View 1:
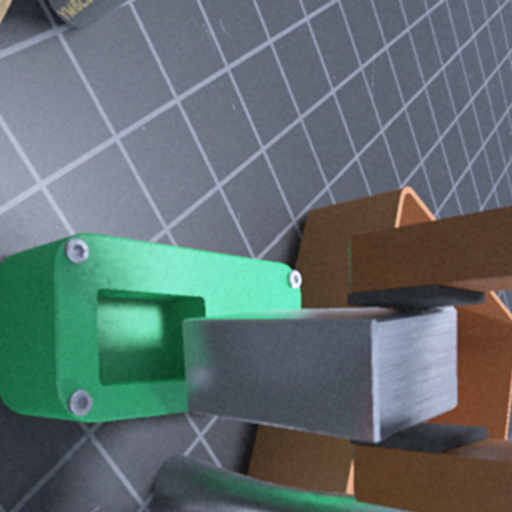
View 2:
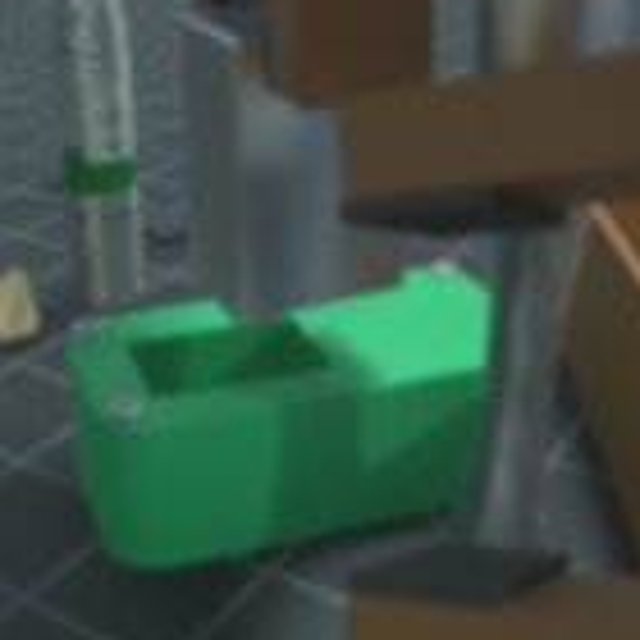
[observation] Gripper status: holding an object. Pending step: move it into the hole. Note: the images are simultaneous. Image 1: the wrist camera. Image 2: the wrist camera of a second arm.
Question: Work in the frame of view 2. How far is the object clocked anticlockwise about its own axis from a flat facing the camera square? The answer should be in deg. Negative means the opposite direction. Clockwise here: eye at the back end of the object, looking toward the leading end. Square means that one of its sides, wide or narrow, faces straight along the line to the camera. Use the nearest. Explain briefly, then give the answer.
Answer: Across its leading end, its midline runs from (214, 299) to (372, 265)
Square to the camera, that would run from (206, 278) to (385, 285)
So it's rolled about 29° anticlockwise
Final answer: 29

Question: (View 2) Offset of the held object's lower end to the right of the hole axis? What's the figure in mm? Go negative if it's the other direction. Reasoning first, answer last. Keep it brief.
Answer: Leading end at (295, 281), hole at (227, 354)
Gap along the axis ≈ 17.2 mm
Pushed straight in, it lands at (294, 357)
Its miss has a component of 67.8 px to the right
Scale that way ≈ 4.83 px/mm
Offset = 67.8 / 4.83 = 14.0 mm
Final answer: 14.0

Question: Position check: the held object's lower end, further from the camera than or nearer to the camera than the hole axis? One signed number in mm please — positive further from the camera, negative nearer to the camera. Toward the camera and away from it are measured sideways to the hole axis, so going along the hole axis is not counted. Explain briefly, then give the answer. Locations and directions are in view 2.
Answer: View 2: leading end at (295, 281), hole at (227, 354)
View 1: leading end at (233, 357), hole at (156, 337)
Let g be the gap along the axis, d the offset away from view 2's camera, and s the offset to the right in view 2
s ≈ 14.1 mm
In view 2 it looks 14.3 mm out along the axis: 0.88 g + 0.47 d - 0.02 s = 14.3
In view 1 it looks 6.7 mm across the axis (down is positive): -0.92 d + 0.39 s = 6.7
Solving: g = 17.3 mm, d = -1.3 mm
Final answer: -1.3

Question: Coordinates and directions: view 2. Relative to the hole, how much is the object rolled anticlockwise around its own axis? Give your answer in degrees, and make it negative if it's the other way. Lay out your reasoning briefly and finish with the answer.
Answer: Across its leading end, its midline runs from (214, 299) to (372, 265)
Matched to the hole, that would run from (210, 294) to (376, 269)
So it's rolled about 6° anticlockwise
Final answer: 6

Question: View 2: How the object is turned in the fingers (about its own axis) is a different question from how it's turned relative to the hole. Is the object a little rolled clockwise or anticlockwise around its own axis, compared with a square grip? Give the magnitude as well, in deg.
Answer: 6° anticlockwise

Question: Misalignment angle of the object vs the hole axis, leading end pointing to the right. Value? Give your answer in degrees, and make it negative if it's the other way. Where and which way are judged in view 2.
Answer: -1
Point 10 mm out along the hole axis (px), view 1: (180, 336)
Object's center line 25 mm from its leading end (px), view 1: (308, 361)
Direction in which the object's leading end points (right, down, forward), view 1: [-0.71, -0.05, 0.70]
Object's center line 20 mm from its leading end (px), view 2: (298, 188)
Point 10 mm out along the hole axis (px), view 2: (226, 311)
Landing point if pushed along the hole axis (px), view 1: (190, 358)

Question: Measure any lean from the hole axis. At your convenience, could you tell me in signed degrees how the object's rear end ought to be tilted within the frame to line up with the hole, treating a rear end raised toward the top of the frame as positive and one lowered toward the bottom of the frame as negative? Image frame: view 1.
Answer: +3°

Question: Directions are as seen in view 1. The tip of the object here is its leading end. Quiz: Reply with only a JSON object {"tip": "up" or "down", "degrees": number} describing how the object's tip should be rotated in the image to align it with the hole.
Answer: {"tip": "down", "degrees": 3}
